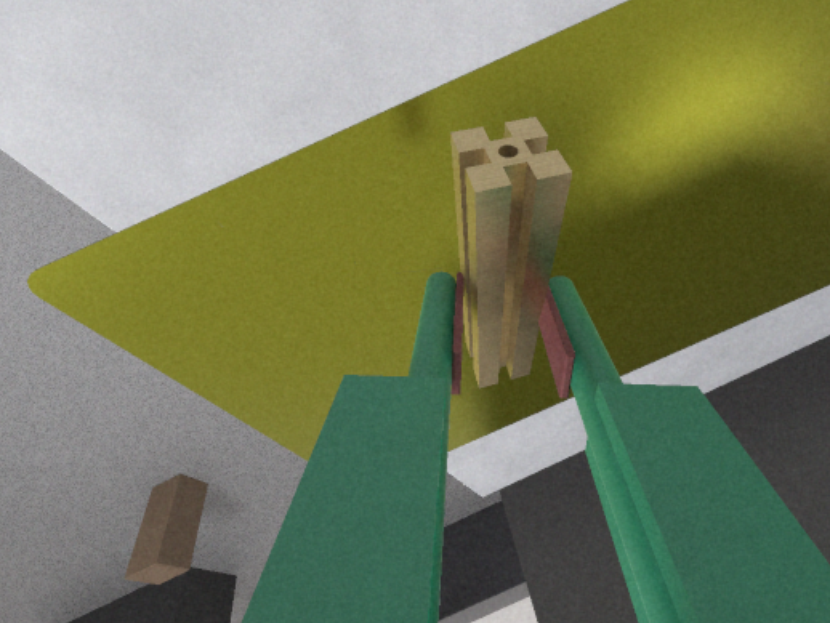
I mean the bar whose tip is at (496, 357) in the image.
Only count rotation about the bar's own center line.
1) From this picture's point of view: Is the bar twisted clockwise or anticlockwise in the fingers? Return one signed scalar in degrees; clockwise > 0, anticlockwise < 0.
-16

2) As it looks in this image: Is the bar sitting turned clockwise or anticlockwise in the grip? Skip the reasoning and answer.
anticlockwise

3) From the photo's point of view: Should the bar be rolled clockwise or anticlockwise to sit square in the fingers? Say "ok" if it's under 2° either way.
clockwise
